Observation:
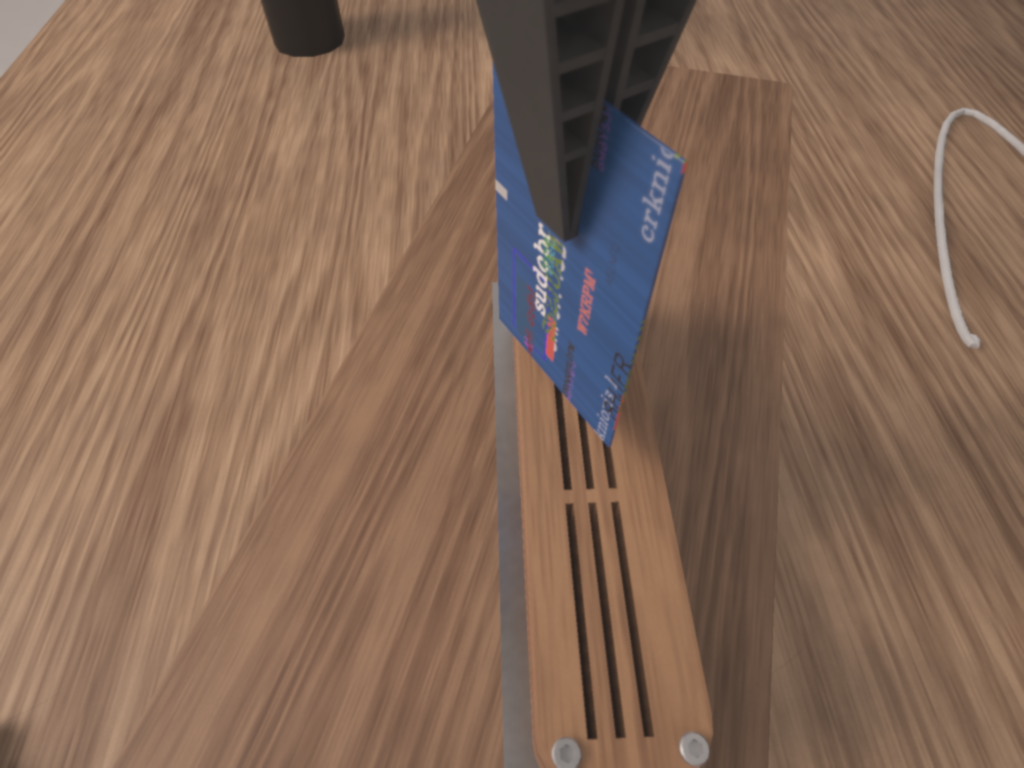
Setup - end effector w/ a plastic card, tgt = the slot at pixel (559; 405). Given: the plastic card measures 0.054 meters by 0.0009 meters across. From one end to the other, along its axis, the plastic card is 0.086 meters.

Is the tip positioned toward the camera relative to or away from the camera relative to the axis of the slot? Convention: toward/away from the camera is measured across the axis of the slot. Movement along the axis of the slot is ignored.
Away
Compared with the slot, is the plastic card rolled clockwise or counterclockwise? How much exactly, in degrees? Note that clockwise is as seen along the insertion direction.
31 deg counterclockwise
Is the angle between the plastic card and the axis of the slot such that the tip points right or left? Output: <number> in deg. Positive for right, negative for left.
0
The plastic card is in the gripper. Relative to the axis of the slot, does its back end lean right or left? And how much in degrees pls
0 deg
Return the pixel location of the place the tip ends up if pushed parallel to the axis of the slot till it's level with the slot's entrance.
(548, 401)
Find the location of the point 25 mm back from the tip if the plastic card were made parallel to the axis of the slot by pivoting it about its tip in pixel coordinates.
(556, 319)
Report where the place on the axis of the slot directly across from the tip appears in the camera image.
(562, 382)
